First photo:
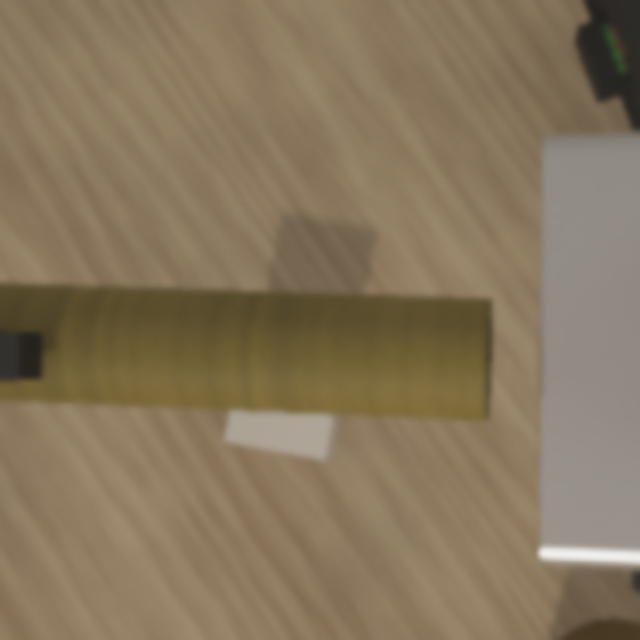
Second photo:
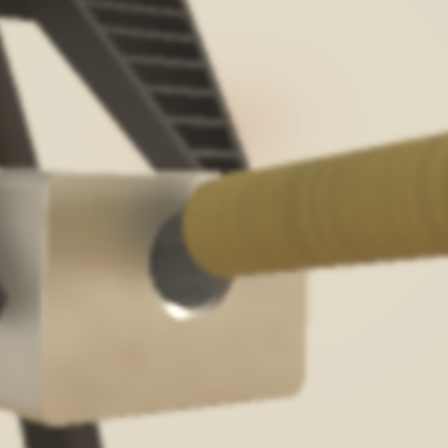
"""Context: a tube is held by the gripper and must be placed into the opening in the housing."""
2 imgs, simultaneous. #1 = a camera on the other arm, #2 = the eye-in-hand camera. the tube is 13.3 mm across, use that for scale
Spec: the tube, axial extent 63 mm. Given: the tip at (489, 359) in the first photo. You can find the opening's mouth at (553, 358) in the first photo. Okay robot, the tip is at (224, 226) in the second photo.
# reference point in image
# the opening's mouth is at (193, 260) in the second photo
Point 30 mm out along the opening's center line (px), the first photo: (295, 357)
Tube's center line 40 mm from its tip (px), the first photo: (128, 346)
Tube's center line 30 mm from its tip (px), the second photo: (384, 203)
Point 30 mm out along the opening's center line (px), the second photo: (350, 277)
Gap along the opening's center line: 6 mm
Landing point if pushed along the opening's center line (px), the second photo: (195, 224)
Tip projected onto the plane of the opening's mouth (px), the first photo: (547, 360)

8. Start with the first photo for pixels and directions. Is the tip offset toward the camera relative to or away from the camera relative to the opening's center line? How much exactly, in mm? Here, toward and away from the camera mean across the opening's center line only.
Toward, 5 mm

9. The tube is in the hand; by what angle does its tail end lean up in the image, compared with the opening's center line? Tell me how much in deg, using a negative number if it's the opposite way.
2

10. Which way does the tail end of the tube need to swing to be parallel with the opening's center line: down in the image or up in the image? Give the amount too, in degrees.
Down, 2°

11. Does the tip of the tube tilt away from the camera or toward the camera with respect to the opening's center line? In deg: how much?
Away, 8°

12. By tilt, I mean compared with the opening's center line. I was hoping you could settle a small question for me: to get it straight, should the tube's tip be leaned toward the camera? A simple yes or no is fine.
Yes
